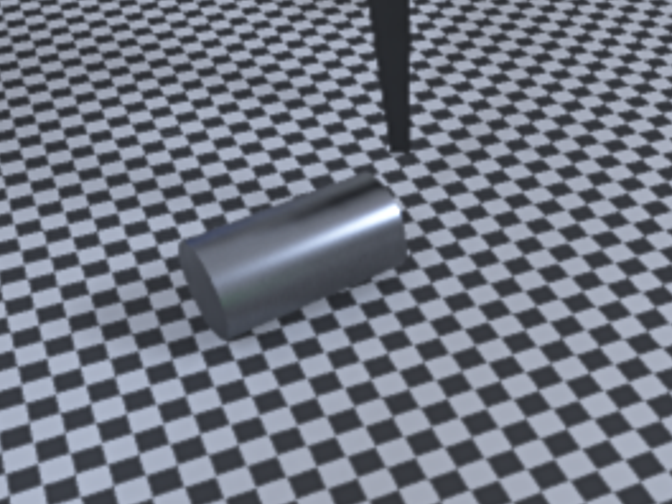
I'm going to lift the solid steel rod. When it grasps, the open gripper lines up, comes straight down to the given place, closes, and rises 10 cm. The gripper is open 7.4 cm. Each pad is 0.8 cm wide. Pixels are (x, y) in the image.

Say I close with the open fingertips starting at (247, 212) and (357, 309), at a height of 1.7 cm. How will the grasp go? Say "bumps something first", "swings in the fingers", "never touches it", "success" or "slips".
success
